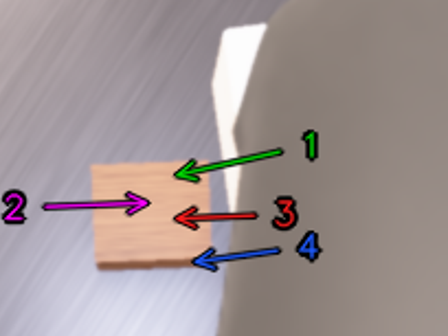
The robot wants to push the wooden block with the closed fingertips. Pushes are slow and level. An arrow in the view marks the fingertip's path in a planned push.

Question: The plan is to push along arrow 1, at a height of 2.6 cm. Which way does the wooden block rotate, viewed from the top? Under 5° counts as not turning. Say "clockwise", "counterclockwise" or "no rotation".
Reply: counterclockwise

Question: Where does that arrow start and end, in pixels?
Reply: From (280, 151) to (177, 174)
